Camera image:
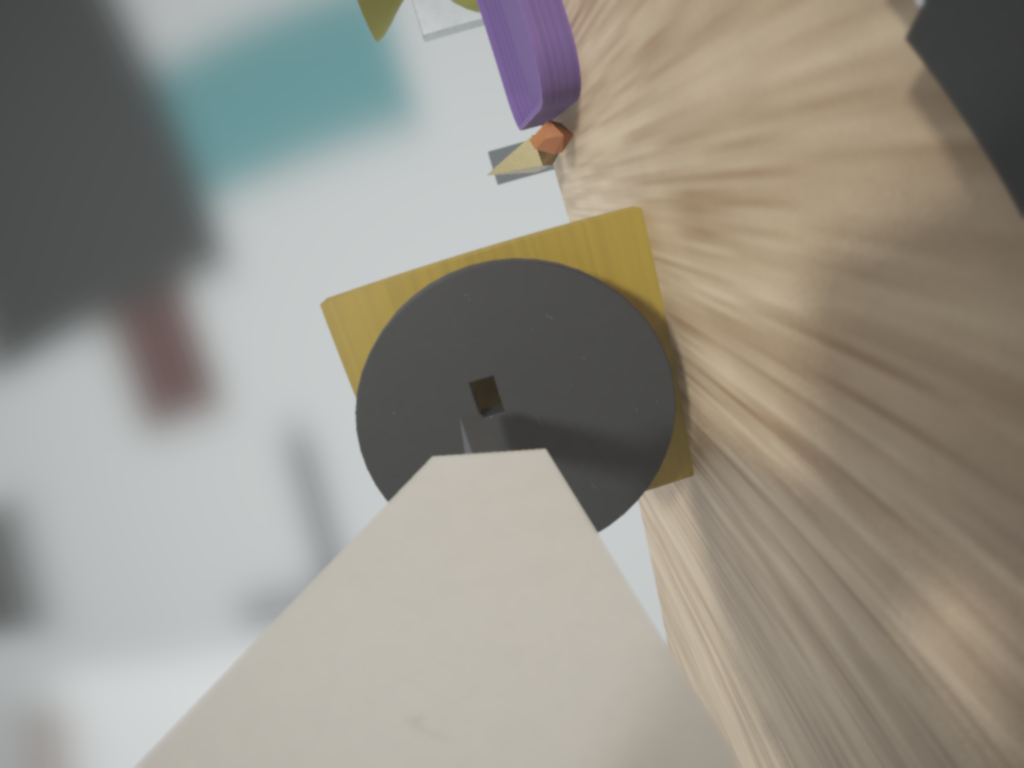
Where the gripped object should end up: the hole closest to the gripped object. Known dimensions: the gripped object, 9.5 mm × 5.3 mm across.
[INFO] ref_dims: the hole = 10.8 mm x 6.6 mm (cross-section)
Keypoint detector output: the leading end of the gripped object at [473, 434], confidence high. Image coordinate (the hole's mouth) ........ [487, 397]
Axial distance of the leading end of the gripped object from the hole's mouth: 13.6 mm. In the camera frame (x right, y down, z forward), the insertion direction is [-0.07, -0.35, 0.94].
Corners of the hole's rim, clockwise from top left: [469, 383], [493, 375], [504, 412], [481, 418]
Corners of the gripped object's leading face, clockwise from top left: [460, 417], [481, 414], [485, 450], [465, 453]
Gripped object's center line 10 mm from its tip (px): [477, 445]
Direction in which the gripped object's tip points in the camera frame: [-0.16, -0.18, 0.97]
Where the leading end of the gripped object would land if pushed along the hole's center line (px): [472, 412]
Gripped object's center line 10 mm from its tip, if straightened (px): [473, 452]
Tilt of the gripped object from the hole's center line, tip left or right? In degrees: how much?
6° left
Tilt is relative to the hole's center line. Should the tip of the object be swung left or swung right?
It should be swung right.
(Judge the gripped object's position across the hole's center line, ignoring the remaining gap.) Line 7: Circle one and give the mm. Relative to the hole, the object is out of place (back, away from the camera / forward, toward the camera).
Back, away from the camera, 4.2 mm
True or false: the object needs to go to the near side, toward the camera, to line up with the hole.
True
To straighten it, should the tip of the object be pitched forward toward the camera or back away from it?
The tip should be pitched forward toward the camera.
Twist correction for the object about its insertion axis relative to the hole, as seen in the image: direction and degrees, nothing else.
counterclockwise 11°
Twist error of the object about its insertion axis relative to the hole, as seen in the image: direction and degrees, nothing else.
clockwise 11°
